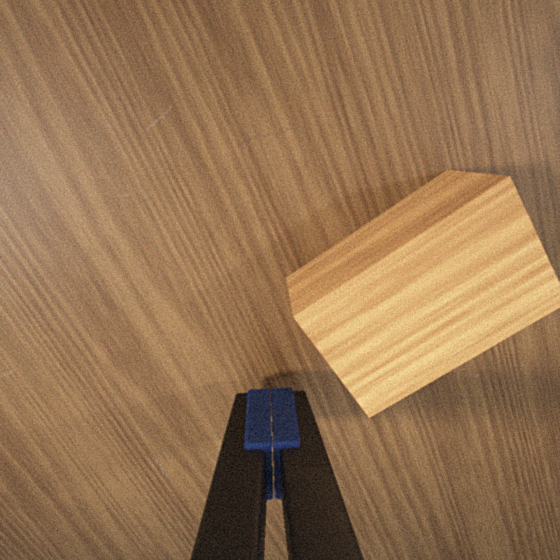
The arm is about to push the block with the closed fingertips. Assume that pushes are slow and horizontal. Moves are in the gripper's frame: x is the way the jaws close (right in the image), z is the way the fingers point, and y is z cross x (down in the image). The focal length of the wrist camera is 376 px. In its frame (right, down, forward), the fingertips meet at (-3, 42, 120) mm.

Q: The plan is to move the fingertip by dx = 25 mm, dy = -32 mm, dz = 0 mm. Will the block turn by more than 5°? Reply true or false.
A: false
